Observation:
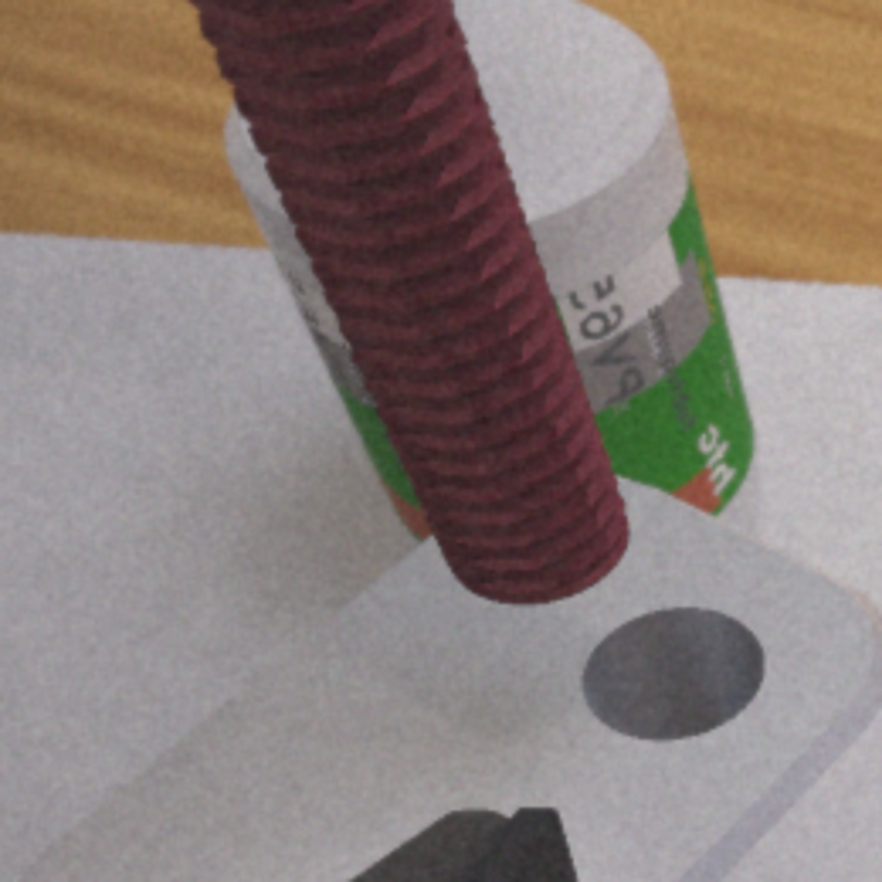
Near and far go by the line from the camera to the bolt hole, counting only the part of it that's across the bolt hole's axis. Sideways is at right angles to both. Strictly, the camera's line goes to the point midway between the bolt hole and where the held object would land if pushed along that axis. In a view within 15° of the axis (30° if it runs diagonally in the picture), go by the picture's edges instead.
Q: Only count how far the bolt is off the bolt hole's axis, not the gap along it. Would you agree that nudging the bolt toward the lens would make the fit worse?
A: Yes
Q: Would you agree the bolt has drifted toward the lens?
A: Yes
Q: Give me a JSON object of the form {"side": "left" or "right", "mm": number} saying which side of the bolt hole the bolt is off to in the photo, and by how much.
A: {"side": "left", "mm": 5.4}
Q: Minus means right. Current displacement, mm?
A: 5.4 mm
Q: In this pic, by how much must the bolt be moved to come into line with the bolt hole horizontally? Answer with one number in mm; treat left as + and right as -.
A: -5.4 mm
